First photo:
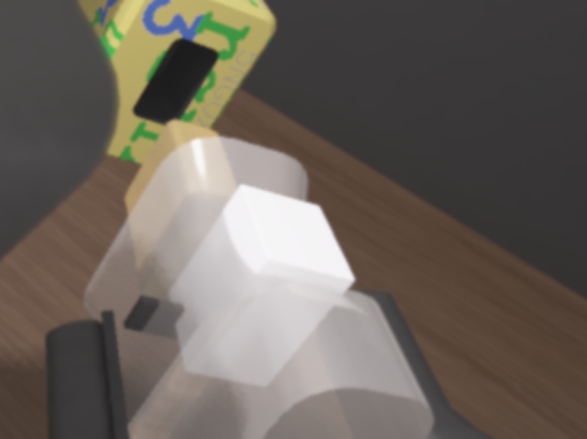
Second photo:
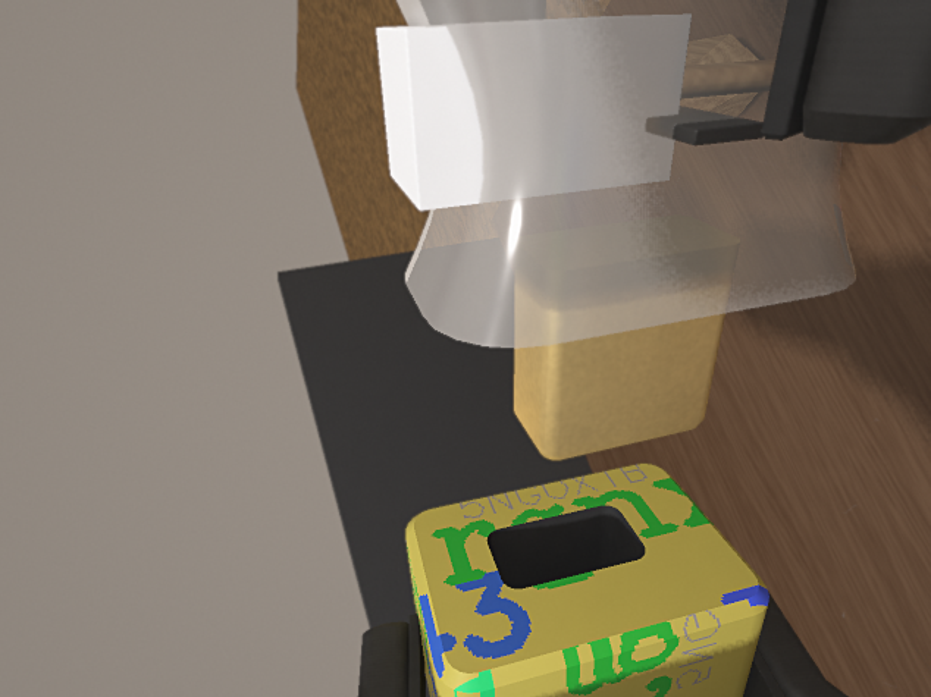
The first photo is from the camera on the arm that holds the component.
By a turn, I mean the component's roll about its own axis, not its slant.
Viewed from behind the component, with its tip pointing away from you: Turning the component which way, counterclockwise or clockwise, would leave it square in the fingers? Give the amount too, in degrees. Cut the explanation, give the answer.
Counterclockwise, 26.3°

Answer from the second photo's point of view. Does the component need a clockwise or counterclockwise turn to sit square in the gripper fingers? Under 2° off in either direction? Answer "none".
Counterclockwise

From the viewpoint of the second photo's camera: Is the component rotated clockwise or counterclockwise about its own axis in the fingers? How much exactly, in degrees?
Clockwise, 26.3°

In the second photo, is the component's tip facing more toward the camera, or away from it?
Away
